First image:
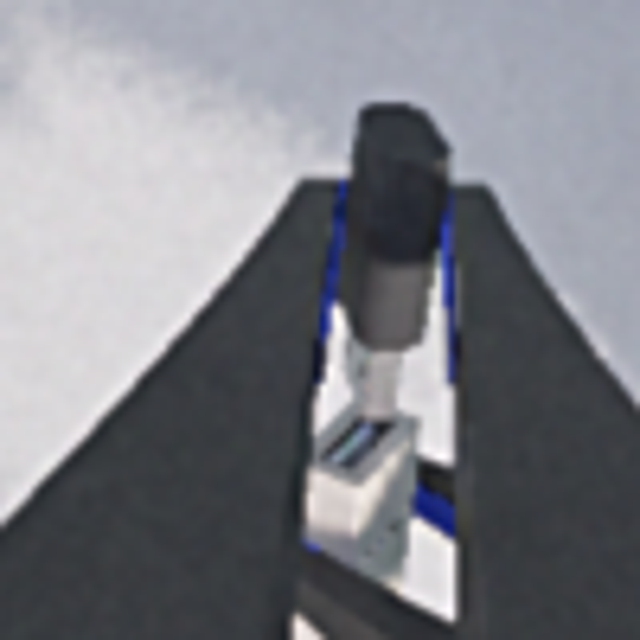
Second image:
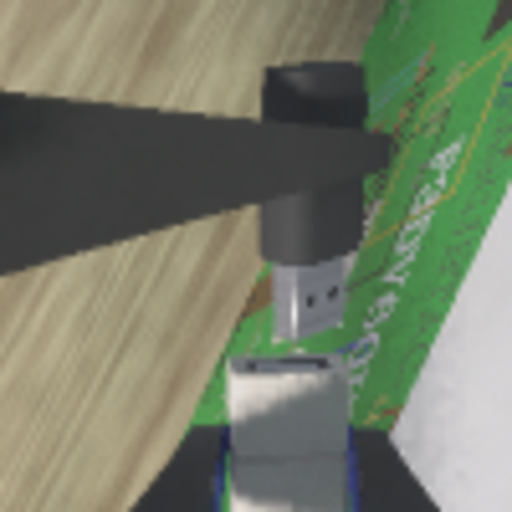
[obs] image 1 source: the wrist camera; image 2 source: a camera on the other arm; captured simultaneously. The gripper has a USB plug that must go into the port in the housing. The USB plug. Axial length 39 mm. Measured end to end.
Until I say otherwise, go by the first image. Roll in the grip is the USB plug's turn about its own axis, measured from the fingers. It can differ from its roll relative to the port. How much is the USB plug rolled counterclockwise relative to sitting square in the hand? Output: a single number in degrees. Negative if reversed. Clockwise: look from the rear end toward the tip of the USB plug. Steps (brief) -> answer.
Across its tip, its midline runs from (350, 392) to (382, 391)
Square in the fingers, that would run from (349, 390) to (383, 394)
So it's rolled about 17° counterclockwise
Answer: 17
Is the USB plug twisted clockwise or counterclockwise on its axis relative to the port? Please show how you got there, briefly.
Across its tip, its midline runs from (350, 392) to (382, 391)
Matched to the port, that would run from (351, 385) to (381, 398)
So it's rolled about 43° counterclockwise
Answer: counterclockwise
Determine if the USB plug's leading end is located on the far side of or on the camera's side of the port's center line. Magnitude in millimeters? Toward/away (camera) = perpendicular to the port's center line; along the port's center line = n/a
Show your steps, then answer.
The first image: tip at (366, 392), port at (358, 439)
The second image: tip at (309, 329), port at (288, 364)
Let g be the gap along the axis, d the offset away from the first image's camera, and s the offset to the right in the first image
s ≈ 0.5 mm
In the first image it looks 6.3 mm out along the axis: 0.8 g + 0.59 d = 6.3
In the second image it looks 3.2 mm across the axis (right is positive): 0.84 d + 0.54 s = 3.2
Solving: g = 5.3 mm, d = 3.5 mm
Answer: far side, 3.5 mm
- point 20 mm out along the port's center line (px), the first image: (369, 310)
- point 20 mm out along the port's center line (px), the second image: (289, 235)
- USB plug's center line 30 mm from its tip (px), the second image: (314, 131)
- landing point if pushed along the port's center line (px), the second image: (309, 361)
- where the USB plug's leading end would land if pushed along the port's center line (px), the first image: (363, 423)
